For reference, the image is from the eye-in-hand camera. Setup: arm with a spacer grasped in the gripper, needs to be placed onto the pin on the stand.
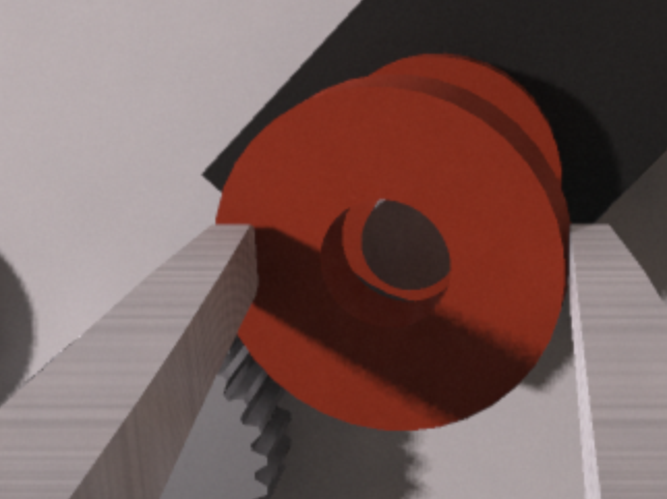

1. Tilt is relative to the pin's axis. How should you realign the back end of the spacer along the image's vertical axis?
Tilt it up
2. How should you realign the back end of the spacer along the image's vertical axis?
Tilt it up
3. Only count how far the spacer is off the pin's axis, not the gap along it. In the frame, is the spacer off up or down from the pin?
up
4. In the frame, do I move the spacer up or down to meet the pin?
down
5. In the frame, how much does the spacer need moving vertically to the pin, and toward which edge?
1.8 mm, toward the bottom edge
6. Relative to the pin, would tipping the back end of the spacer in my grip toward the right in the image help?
Yes
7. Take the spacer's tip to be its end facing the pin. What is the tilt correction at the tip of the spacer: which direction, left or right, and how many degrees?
Left, 9°
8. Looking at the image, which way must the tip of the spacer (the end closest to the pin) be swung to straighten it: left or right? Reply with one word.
left
